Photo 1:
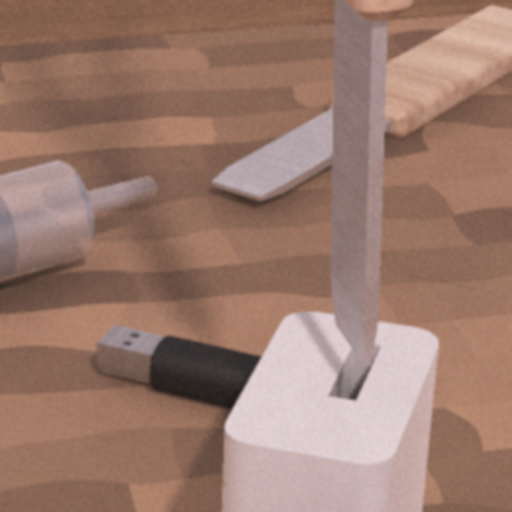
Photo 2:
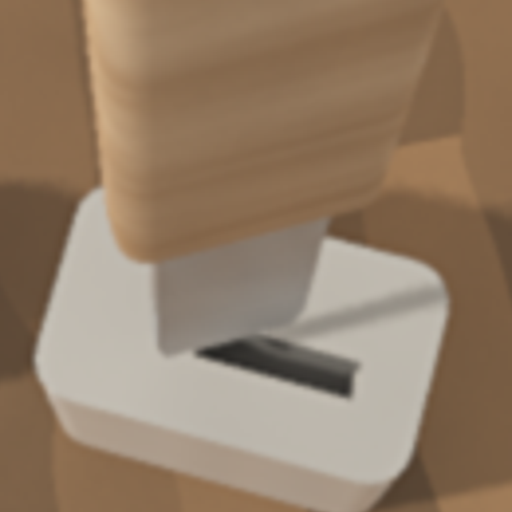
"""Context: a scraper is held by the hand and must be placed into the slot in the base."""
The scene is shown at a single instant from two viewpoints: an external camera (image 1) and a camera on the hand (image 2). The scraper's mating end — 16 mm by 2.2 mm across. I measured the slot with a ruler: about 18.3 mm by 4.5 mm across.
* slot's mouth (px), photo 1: (355, 370)
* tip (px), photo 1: (352, 344)
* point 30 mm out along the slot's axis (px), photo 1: (368, 198)
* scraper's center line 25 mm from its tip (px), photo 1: (356, 195)
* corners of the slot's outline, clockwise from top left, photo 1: (354, 341), (381, 345), (356, 401), (327, 396)
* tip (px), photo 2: (226, 336)
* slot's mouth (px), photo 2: (276, 359)
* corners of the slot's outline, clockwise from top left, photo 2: (203, 318), (361, 362), (351, 400), (192, 356)
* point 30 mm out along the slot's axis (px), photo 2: (287, 309)
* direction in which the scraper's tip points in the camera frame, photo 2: [0.09, 0.28, 0.96]
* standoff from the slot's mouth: 7.9 mm
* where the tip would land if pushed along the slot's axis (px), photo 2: (225, 349)
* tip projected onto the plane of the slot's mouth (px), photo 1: (349, 388)
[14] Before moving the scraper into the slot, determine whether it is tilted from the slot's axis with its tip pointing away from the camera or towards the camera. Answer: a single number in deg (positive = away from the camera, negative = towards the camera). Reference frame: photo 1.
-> -0.6
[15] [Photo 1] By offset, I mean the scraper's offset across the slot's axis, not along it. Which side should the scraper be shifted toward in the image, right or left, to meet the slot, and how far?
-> Right, 0.7 mm
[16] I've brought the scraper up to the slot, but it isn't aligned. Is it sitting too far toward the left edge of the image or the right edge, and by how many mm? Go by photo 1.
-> The left edge, 0.7 mm
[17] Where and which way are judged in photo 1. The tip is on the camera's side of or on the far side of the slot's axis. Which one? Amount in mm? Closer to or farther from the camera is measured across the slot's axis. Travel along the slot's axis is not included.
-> 5.8 mm to the camera's side
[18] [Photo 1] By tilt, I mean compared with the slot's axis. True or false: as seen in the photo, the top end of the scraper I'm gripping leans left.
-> True
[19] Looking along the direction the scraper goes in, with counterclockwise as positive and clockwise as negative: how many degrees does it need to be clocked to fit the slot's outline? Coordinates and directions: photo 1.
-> -31.3°
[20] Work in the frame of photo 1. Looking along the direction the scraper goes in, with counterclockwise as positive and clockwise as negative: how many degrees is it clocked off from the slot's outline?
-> 31.3°
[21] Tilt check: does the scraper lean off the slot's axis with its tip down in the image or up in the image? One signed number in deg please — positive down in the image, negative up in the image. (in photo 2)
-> 2.4
